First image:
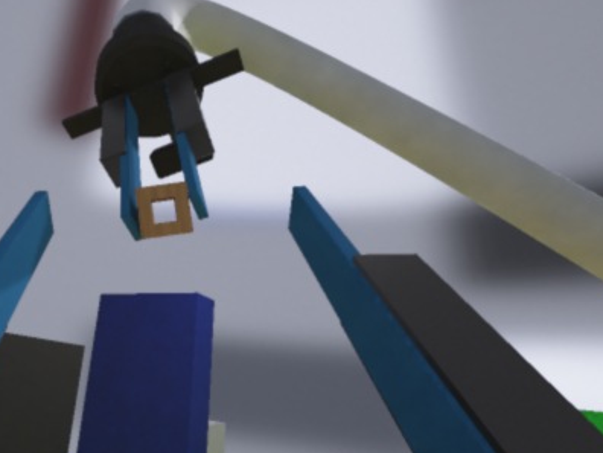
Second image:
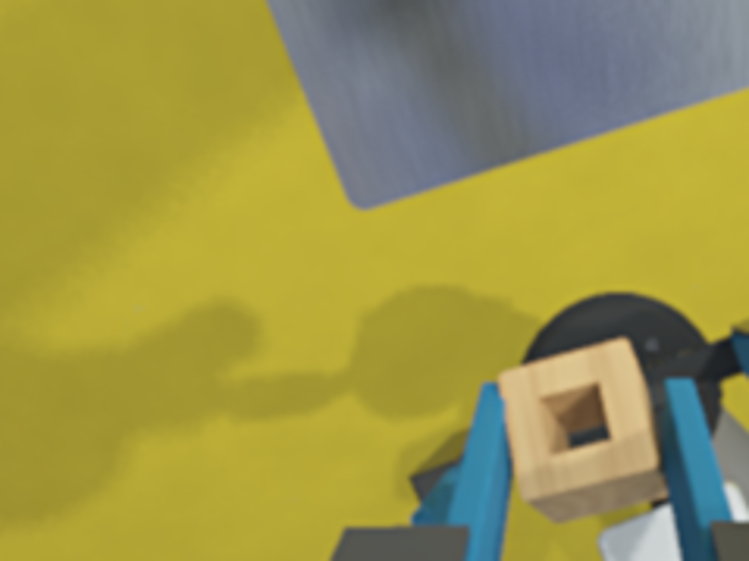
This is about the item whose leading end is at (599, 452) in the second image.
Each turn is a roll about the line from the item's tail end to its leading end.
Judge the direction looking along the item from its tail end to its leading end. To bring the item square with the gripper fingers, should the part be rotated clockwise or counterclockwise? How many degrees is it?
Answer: Clockwise, 11°
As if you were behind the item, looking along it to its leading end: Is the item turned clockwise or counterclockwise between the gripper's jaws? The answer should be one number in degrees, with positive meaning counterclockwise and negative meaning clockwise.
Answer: +11
